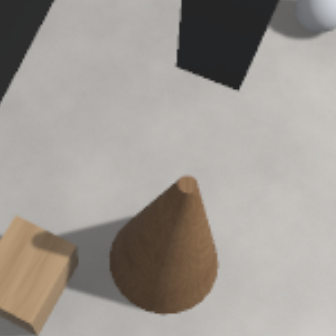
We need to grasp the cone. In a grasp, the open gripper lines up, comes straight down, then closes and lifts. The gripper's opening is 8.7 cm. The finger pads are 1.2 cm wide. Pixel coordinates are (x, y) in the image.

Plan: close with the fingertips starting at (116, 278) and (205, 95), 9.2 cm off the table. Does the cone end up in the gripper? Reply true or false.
false
